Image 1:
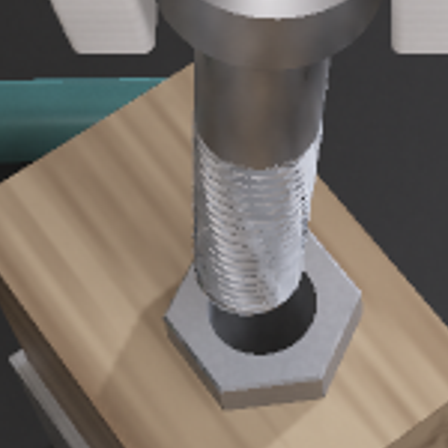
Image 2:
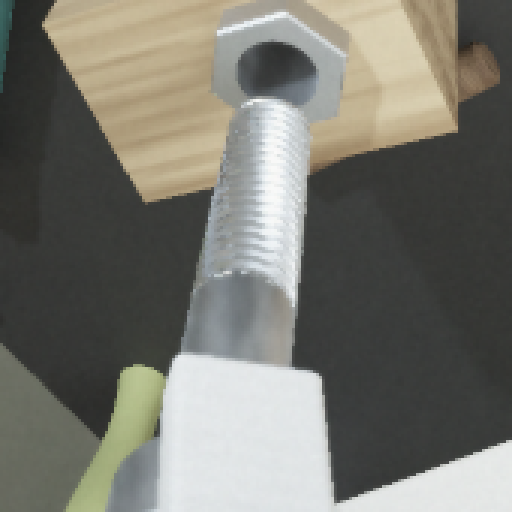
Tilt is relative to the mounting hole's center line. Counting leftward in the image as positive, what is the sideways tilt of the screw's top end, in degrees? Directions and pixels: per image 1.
-6°
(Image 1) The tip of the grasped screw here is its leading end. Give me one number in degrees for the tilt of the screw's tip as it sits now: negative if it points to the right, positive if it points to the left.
+6°
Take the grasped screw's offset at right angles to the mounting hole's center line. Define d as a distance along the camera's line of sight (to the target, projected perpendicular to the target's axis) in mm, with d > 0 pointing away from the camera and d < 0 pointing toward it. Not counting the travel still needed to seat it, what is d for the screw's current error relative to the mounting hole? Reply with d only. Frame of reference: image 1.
-0.6
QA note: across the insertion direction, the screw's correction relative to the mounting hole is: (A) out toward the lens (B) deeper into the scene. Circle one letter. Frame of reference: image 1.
B
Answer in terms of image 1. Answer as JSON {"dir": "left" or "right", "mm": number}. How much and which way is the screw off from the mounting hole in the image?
{"dir": "left", "mm": 0.8}
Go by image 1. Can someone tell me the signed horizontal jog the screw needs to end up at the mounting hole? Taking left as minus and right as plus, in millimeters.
+0.8 mm
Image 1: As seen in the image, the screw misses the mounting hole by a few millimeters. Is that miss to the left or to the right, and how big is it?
To the left, 0.8 mm
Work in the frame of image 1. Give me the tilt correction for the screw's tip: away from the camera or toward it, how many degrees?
Toward the camera, 3°
